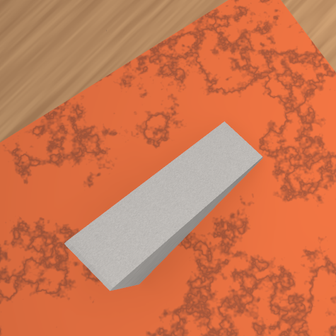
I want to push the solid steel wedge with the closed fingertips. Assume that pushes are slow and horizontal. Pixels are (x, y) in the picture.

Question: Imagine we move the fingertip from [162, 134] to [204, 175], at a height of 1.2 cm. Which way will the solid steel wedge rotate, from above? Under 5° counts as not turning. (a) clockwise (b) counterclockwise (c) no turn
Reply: a
